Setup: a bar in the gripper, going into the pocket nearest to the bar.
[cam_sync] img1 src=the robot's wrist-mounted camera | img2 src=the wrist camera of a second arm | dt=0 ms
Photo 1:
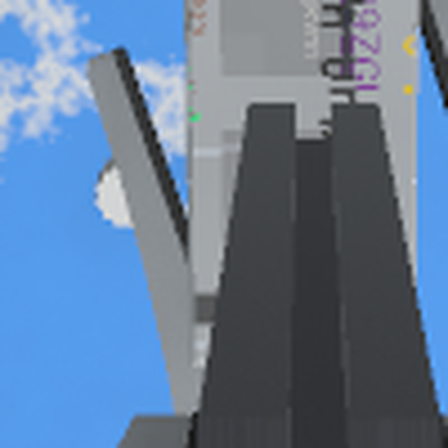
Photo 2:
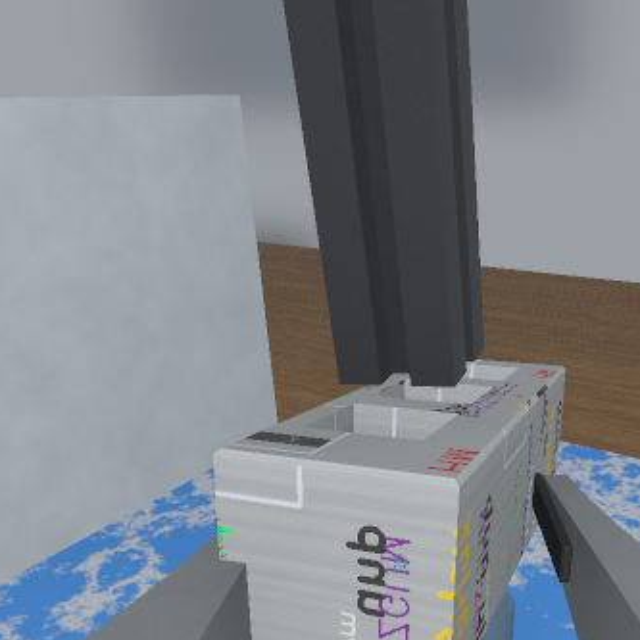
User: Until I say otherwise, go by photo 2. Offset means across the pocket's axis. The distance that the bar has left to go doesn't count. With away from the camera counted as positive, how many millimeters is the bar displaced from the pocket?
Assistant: 3 mm
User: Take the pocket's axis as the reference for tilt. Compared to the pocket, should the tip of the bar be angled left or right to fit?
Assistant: Left.
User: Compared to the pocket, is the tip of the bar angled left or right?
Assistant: Right.
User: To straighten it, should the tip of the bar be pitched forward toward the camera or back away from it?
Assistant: The tip should be pitched forward toward the camera.
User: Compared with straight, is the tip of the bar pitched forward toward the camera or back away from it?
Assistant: The tip is pitched back away from the camera.
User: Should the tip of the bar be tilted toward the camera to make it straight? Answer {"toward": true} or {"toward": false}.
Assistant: {"toward": true}
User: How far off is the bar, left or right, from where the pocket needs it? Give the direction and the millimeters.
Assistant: 5 mm right
